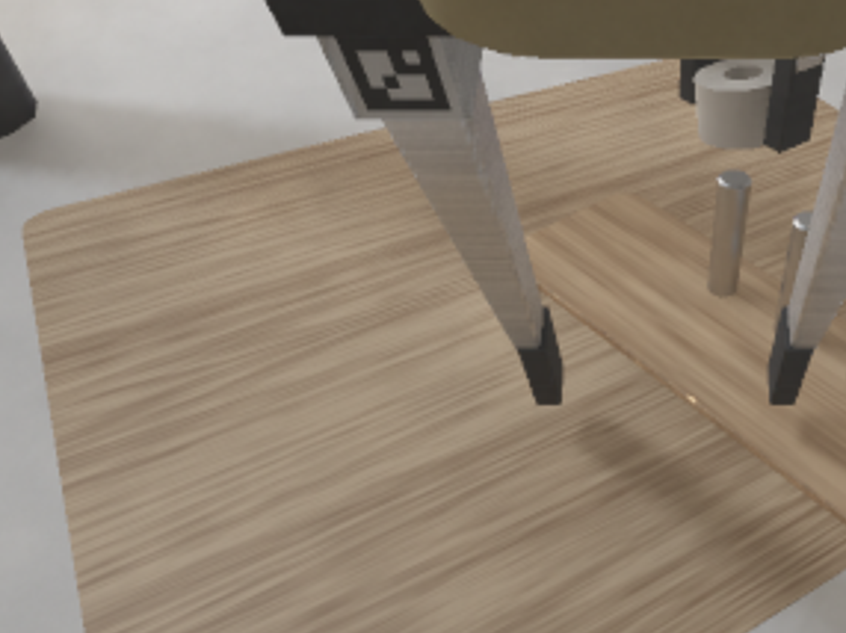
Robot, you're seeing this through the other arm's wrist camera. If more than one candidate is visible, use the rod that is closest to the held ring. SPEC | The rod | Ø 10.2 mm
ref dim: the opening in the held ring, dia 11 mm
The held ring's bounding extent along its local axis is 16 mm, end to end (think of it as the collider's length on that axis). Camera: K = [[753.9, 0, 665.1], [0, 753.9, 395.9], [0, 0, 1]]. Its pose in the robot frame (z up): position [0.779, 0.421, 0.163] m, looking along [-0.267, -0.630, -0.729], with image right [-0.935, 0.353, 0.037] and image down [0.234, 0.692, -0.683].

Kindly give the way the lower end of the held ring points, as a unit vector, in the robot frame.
[-0.10, 0.15, -0.98]
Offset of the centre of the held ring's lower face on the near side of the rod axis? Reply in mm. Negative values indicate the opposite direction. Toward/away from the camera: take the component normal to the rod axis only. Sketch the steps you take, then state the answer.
Lower end at (745, 130), rod at (735, 177)
Gap along the axis ≈ 12.7 mm
Pushed straight on, it lands at (740, 170)
Its miss has a component of 7.2 px to the far side
Scale that way ≈ 1.76 px/mm
Offset = 7.2 / 1.76 = 4.1 mm
Final answer: -4.1
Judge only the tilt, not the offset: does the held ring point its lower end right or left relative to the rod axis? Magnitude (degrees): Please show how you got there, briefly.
Lower end at (745, 130)
10 mm back along its center line: (743, 95)
If it were straight, that would be at (749, 97)
The difference has a component of 5.8 px left
At about 3.61 px/mm, that's 5.8 / 3.61 = 1.6 mm
Its back end leans asin(1.6 / 10) = 9° that way, so its lower end points right
Final answer: 9° right
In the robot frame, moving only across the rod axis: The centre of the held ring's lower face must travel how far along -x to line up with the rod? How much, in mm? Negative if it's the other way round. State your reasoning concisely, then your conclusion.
Move right ≈ -1.4 mm, along [-0.88, 0.47, 0.00]
Move to the far side ≈ -4.1 mm, along [-0.47, -0.88, 0.00]
x: -1.4 × -0.88 + -4.1 × -0.47 = 3.2 mm
Final answer: -3.2
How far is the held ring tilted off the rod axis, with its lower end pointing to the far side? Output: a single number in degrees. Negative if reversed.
-5
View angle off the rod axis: 60°
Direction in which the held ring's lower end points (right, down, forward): [0.11, 0.75, 0.65]
